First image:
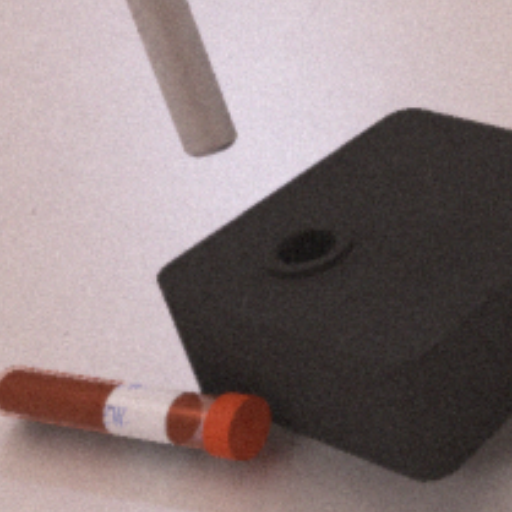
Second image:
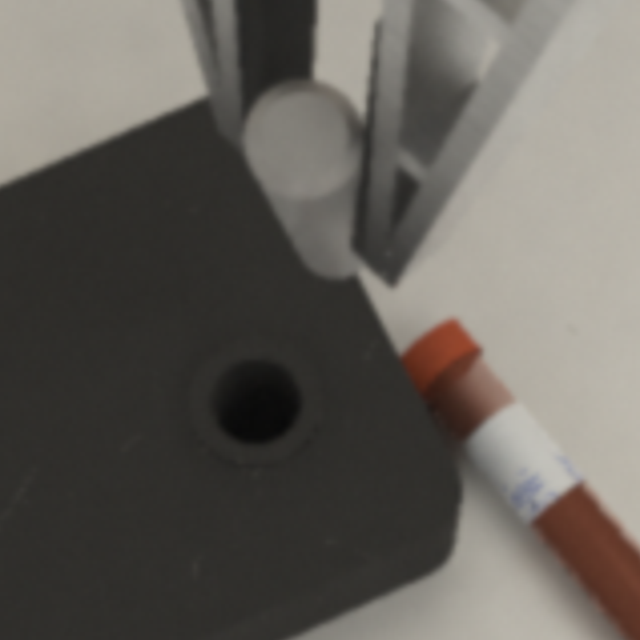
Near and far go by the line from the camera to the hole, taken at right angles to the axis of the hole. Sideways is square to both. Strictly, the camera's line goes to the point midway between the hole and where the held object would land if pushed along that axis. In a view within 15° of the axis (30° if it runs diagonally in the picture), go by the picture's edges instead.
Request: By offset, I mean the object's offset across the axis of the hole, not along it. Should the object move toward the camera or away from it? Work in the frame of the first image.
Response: away
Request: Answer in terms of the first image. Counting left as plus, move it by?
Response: -12.1 mm
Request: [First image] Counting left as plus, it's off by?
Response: 12.1 mm
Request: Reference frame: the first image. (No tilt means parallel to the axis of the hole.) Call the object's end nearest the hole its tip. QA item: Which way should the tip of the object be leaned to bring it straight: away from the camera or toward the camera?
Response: The tip should be leaned 15.4° away from the camera.
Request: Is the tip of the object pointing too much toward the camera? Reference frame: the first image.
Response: Yes
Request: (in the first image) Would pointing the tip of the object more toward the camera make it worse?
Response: Yes
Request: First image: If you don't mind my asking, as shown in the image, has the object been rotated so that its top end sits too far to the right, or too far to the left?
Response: Its top end sits 1.8° too far to the left.
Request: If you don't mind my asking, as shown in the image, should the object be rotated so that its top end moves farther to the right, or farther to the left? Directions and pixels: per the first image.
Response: Its top end should move 1.8° farther to the right.
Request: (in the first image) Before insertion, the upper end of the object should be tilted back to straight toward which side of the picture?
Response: Right
